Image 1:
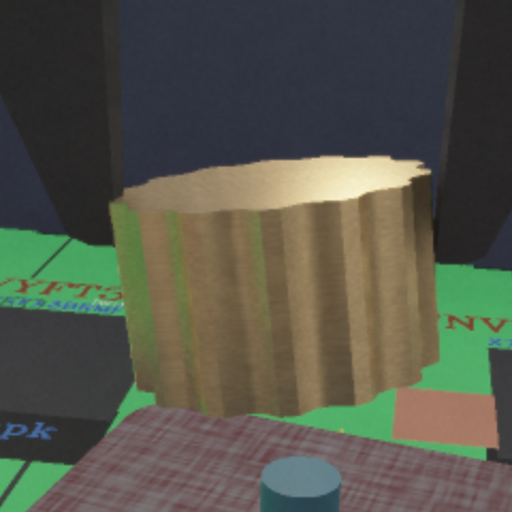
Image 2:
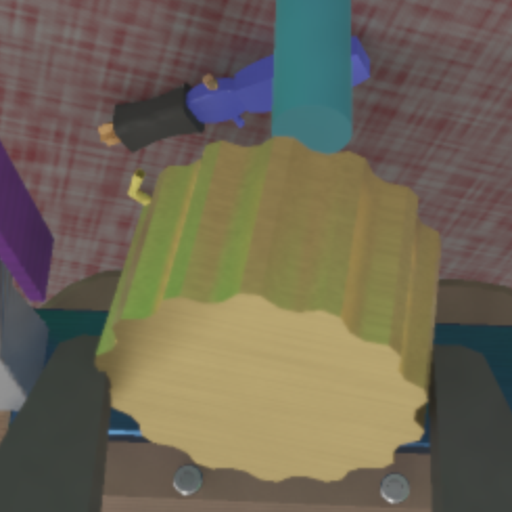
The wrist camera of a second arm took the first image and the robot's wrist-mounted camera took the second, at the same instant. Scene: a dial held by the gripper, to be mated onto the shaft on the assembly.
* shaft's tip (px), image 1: (301, 476)
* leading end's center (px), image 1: (287, 363)
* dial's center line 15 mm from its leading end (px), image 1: (272, 215)
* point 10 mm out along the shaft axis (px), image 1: (305, 393)
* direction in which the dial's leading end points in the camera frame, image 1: [0.09, 0.93, 0.35]
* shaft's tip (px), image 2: (311, 131)
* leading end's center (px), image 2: (290, 247)
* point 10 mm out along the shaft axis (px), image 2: (310, 208)
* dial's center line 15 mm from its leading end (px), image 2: (266, 369)
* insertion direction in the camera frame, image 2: [0.01, -0.85, 0.52]
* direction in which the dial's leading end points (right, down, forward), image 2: [0.13, -0.78, 0.61]
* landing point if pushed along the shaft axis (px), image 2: (293, 139)
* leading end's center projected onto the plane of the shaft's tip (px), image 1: (282, 481)

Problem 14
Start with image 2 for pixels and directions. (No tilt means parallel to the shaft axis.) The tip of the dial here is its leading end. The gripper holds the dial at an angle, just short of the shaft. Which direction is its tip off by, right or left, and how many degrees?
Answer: Right, 8 degrees

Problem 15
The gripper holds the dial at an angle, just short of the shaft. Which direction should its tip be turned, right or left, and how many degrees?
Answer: Left, 8 degrees

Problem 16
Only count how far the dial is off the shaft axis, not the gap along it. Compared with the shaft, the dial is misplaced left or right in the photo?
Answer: Left

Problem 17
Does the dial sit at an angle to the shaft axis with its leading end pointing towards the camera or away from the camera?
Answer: away

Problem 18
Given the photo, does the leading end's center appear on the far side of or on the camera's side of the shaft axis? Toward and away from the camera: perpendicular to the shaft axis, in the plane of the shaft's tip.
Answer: far side

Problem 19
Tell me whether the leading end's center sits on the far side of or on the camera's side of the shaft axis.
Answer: far side
